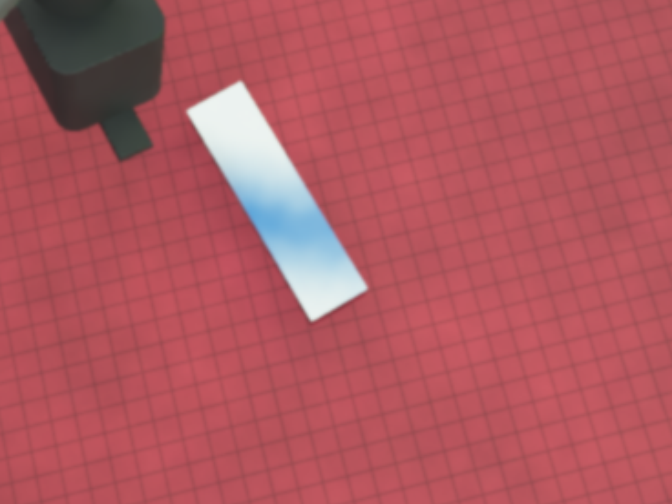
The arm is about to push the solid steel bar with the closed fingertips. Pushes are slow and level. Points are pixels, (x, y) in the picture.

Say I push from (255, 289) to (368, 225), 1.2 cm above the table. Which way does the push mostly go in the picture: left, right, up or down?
right

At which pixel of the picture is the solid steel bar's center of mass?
(275, 202)

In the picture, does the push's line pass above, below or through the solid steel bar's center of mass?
Below it

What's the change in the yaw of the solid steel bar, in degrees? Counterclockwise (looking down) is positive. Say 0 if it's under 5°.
41
